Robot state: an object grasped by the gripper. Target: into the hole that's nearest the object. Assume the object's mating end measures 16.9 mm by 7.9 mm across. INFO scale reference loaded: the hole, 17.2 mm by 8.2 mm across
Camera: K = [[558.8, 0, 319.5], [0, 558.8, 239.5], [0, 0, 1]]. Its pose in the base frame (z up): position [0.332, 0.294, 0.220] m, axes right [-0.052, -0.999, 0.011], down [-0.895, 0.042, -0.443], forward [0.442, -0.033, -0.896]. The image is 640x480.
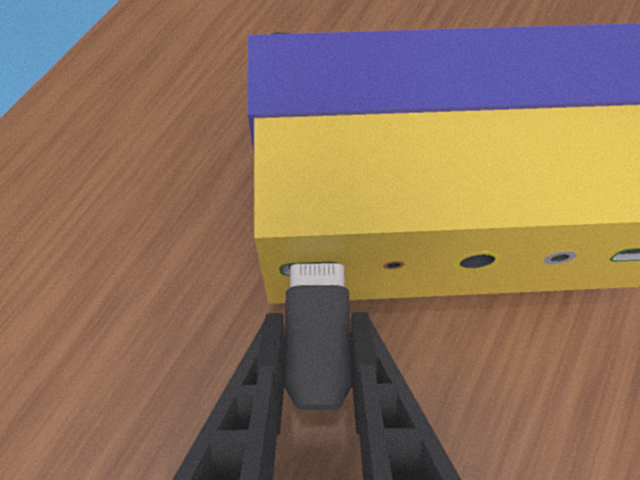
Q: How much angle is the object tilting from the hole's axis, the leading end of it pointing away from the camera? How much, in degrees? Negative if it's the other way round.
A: 0

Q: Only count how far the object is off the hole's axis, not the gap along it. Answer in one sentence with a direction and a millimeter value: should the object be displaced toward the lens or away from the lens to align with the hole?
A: It should be displaced 4 mm away from the lens.

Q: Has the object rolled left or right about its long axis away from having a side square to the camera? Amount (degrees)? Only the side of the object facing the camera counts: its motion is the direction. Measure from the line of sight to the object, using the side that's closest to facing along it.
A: Left, 1 degree

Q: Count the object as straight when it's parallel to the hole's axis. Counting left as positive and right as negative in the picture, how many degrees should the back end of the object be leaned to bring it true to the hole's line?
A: -2°

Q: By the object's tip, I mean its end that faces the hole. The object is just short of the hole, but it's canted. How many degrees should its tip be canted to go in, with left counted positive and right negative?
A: +2°

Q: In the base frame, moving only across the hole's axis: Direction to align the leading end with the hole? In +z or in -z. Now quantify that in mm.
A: -z, 4 mm

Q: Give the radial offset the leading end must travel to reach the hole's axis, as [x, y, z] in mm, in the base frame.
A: [0.0, 2.4, -4.1]

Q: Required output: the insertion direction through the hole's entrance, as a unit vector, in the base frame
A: [1.00, 0.00, 0.00]

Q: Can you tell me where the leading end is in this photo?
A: (317, 268)

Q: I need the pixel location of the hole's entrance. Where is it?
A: (309, 268)

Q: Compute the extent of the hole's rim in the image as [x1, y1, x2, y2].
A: [282, 263, 335, 274]

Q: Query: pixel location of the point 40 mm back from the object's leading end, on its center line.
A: (318, 397)

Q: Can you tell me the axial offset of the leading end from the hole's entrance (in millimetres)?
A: 2 mm

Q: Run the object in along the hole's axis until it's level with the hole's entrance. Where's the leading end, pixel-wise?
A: (316, 263)
